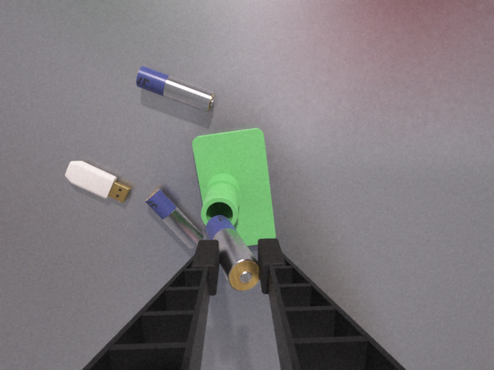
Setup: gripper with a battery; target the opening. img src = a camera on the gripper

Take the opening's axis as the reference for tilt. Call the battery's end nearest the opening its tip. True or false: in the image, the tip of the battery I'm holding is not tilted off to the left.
False
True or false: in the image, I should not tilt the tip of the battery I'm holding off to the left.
True
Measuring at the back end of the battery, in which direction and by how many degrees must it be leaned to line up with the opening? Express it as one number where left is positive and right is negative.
+15°
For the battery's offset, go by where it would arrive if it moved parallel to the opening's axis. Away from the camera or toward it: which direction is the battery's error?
Away from the camera.
